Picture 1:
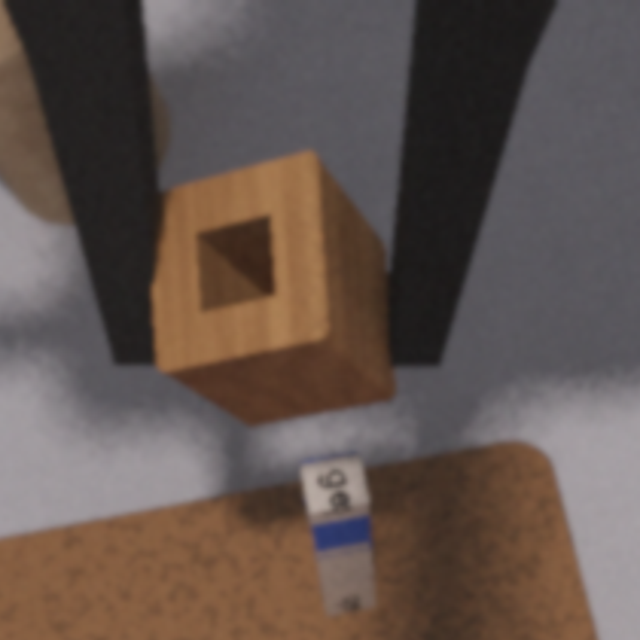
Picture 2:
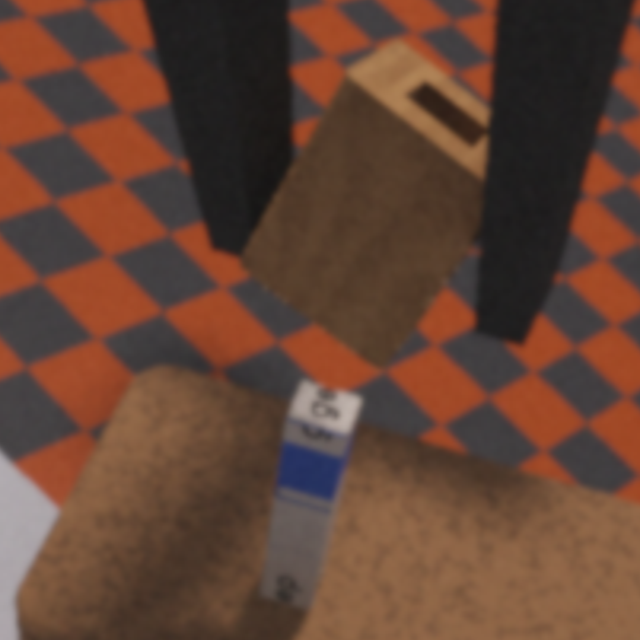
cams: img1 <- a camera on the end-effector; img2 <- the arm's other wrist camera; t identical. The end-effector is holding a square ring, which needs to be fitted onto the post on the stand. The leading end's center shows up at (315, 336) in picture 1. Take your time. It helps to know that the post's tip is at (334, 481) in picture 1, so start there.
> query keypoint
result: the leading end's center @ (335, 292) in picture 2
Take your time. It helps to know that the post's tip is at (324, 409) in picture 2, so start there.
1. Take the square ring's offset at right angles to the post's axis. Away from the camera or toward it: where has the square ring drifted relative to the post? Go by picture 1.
Away from it

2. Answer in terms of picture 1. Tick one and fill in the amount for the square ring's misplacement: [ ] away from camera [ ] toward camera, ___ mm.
Away from camera, 6 mm

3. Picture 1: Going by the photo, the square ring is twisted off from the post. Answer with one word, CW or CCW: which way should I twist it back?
CCW

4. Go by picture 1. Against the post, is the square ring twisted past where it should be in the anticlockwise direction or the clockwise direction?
clockwise
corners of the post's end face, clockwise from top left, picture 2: (302, 381), (361, 398), (346, 437), (286, 420)

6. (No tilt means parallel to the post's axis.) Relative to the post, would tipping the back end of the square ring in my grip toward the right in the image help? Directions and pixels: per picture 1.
Yes

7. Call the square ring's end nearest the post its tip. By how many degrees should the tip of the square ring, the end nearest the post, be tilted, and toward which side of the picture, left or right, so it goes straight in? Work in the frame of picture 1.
18° to the left
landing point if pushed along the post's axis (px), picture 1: (327, 438)
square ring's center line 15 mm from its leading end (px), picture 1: (257, 284)

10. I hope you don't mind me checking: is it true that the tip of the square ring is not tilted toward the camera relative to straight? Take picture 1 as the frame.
Yes
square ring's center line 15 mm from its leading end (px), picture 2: (417, 162)
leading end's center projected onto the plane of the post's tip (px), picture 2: (309, 442)
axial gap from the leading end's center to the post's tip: 20 mm
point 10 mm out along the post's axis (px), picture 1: (328, 436)

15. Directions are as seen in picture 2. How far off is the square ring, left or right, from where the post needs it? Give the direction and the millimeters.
1 mm left

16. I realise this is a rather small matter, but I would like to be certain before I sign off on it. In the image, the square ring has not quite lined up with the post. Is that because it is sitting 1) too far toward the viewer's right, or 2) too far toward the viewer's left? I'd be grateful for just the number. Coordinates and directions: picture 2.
2

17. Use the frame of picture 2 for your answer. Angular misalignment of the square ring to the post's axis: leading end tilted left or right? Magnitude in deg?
21° left
